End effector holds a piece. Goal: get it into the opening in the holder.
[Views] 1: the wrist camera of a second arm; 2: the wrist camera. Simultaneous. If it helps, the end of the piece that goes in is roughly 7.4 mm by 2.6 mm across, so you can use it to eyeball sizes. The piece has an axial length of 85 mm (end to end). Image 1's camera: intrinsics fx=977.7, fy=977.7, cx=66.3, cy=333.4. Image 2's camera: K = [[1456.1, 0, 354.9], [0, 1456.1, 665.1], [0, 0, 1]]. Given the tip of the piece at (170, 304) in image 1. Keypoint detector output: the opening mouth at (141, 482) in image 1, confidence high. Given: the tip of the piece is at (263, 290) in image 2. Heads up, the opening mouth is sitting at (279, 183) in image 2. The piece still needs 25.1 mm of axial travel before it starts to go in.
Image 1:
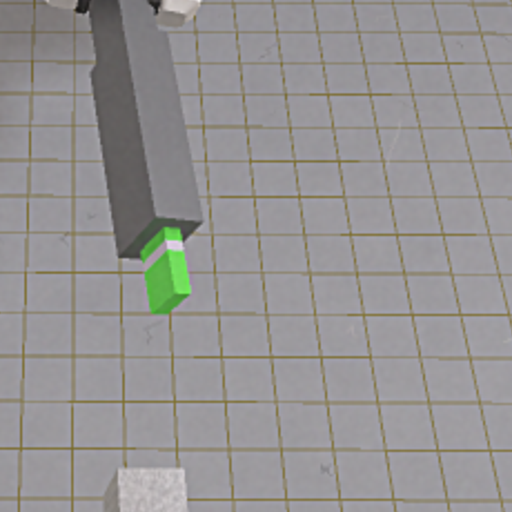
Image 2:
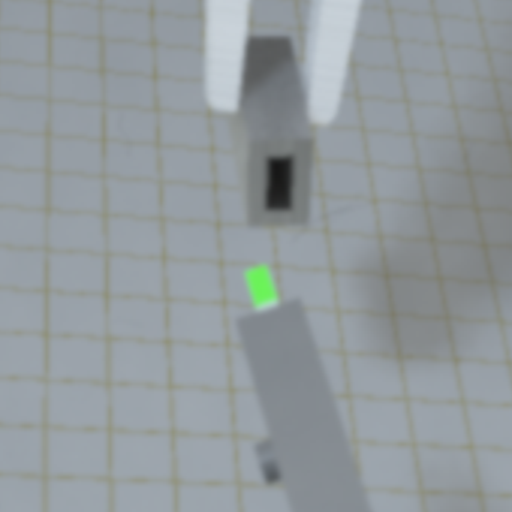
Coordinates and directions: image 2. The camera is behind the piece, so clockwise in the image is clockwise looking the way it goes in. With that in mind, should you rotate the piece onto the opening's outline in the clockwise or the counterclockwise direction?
Rotate it in the clockwise direction.
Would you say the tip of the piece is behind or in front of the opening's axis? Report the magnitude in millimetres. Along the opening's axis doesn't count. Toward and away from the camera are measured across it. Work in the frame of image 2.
3.9 mm in front
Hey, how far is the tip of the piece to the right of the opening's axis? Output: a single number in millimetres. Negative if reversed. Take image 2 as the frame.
-4.6
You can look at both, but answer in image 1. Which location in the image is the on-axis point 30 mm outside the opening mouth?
(128, 282)
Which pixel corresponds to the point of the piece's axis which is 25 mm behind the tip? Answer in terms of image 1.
(145, 155)
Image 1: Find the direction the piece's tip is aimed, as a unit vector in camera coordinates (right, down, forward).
[0.11, 0.91, -0.39]
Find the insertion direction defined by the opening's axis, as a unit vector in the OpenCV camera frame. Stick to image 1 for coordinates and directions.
[0.03, 0.91, -0.41]
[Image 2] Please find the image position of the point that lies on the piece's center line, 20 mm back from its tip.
(298, 403)
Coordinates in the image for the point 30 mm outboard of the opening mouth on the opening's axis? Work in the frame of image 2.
(310, 335)
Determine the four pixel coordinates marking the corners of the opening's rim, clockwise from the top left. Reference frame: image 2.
(266, 156), (294, 155), (291, 210), (265, 211)
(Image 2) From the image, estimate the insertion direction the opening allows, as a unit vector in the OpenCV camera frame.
[-0.16, -0.80, 0.58]
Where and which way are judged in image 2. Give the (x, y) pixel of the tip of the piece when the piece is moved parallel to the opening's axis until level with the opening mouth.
(240, 165)
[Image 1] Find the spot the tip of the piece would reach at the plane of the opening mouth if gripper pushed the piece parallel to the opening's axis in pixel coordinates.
(185, 476)
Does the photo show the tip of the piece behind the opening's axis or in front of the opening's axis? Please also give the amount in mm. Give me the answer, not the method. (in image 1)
1.8 mm in front
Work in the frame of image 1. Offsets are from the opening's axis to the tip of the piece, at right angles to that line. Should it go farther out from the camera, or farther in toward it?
Farther out from the camera, 1.8 mm.
